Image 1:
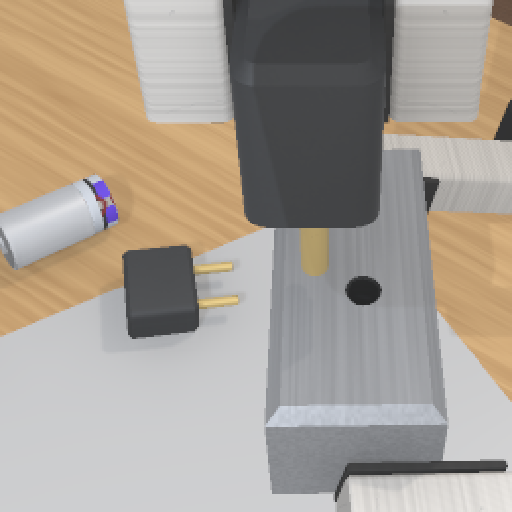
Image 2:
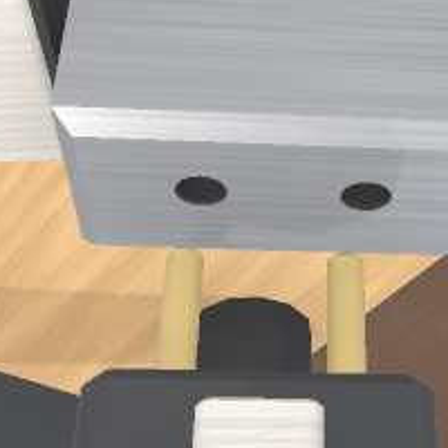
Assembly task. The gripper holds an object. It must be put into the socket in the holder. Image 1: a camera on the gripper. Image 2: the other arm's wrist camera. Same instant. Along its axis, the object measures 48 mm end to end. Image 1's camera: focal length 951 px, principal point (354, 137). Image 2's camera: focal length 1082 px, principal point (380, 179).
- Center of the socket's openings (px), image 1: (361, 244)
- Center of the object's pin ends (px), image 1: (316, 221)
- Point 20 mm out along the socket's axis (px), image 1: (363, 162)
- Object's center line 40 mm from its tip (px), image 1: (311, 33)
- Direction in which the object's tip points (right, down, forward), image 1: [-0.01, 0.71, 0.70]
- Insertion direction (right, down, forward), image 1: [-0.01, 0.71, 0.70]
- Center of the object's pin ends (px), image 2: (266, 256)
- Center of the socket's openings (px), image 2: (284, 193)
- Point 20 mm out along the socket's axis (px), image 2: (279, 352)
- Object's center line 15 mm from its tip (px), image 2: (261, 373)
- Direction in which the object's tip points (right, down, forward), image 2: [-0.03, -0.82, 0.56]
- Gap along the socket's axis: 4.0 mm
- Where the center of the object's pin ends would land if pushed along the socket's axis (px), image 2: (267, 228)
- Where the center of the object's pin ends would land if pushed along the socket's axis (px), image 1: (316, 236)

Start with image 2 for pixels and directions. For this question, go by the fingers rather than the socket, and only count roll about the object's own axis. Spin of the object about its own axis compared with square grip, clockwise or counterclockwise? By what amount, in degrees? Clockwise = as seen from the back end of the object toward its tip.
0.0°

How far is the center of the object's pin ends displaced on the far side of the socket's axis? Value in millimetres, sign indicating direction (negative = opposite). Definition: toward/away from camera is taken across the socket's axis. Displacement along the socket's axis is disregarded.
7.7

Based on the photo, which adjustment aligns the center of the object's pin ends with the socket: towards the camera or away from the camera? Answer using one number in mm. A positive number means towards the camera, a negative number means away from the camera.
7.7
